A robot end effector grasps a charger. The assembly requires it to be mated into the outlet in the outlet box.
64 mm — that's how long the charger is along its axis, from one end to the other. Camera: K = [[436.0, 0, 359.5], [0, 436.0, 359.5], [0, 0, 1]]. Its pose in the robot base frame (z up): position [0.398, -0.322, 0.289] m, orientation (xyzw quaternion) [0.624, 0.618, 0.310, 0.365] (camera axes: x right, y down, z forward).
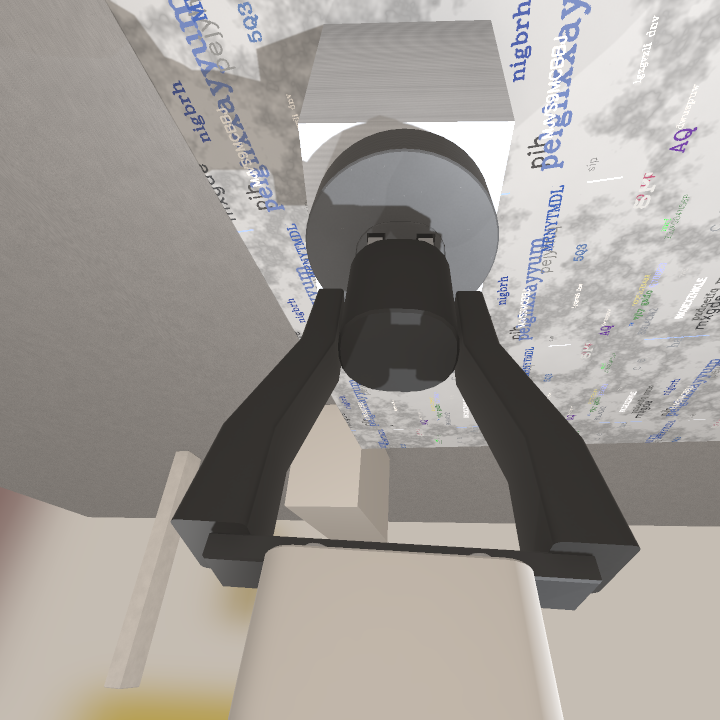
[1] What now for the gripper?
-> It's lined up and straight, so push it straight in.
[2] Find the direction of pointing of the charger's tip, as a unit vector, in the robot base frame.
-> [0.23, 0.00, -0.97]
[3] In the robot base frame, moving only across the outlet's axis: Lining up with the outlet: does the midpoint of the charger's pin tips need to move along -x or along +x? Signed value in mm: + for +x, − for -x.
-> 0.0
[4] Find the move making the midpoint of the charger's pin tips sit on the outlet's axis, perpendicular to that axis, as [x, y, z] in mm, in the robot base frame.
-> [0.0, 0.2, 0.0]
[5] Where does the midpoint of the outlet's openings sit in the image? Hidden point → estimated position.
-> [400, 258]
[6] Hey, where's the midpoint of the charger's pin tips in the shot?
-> [399, 259]
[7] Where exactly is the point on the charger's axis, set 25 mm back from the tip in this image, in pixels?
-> [398, 291]
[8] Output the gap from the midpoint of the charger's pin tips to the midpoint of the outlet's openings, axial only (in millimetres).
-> 1.5
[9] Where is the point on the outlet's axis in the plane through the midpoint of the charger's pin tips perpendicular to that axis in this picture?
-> [399, 259]
